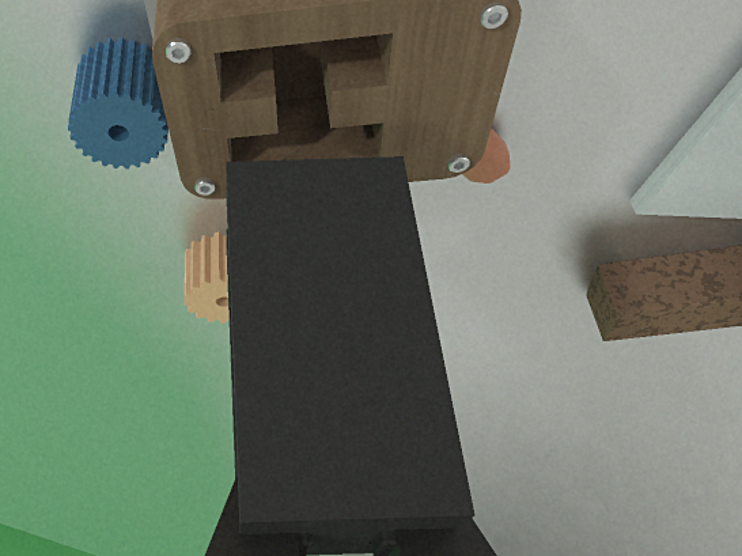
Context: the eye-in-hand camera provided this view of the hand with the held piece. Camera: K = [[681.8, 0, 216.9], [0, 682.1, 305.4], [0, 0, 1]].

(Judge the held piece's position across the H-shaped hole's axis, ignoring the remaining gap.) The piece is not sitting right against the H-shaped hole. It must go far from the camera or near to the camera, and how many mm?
Near to the camera, by 10 mm.
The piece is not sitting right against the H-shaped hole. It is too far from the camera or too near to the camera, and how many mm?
Too far from the camera, by 10 mm.
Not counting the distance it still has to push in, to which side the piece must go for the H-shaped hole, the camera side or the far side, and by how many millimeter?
To the camera side, 10 mm.
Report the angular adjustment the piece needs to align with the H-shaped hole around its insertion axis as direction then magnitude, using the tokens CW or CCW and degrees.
CCW 6
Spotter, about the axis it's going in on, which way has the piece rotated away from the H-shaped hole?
Clockwise
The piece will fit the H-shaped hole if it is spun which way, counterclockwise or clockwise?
counterclockwise
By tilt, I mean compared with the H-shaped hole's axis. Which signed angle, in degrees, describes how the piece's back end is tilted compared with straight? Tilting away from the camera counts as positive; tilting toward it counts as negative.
+5°
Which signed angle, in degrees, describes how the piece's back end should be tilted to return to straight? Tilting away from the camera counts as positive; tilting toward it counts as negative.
-5°
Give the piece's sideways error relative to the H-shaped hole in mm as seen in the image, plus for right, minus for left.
-2 mm
